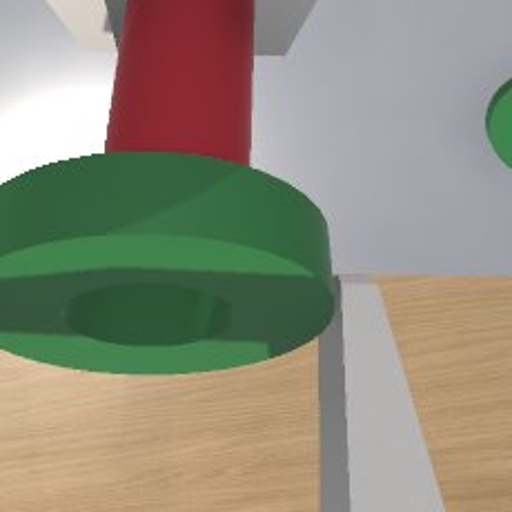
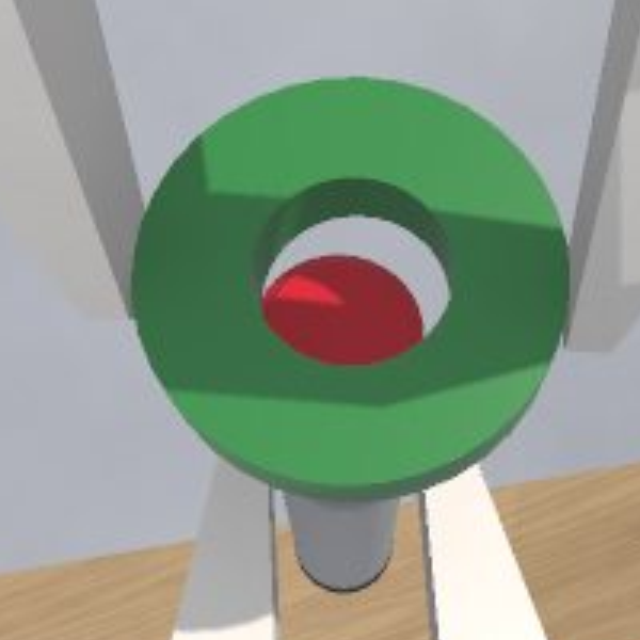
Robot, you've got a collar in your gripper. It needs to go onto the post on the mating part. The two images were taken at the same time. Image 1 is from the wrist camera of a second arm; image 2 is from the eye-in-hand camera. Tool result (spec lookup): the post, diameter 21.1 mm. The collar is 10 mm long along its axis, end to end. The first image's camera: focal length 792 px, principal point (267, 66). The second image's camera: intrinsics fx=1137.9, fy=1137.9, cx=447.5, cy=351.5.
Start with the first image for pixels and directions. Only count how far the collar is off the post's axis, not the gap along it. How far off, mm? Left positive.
2.1 mm

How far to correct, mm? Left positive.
-2.1 mm

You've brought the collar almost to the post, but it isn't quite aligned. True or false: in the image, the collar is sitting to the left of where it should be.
True

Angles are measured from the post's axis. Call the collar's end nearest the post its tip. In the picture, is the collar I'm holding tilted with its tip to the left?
Yes

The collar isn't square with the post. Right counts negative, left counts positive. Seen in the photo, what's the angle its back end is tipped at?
-2.3°

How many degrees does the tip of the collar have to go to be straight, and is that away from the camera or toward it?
2.8°, toward the camera

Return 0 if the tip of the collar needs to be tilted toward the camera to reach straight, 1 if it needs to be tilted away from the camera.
0
